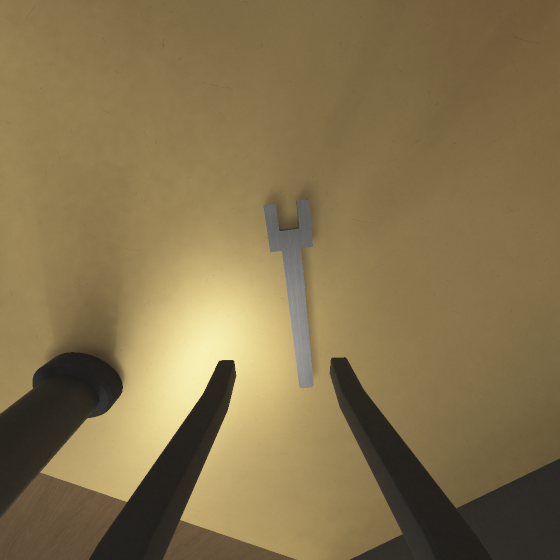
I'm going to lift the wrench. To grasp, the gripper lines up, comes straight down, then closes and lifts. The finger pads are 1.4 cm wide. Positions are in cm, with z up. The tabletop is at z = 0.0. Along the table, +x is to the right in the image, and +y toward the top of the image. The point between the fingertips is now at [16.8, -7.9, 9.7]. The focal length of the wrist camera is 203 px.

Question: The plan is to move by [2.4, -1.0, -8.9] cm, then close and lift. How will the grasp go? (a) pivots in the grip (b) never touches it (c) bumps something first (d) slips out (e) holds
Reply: e

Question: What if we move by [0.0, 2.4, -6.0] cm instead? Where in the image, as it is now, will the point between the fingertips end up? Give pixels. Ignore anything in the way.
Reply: [281, 293]

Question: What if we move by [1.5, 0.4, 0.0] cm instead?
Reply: [307, 362]

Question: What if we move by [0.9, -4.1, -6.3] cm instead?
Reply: [290, 351]

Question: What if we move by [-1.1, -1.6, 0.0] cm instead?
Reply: [265, 386]
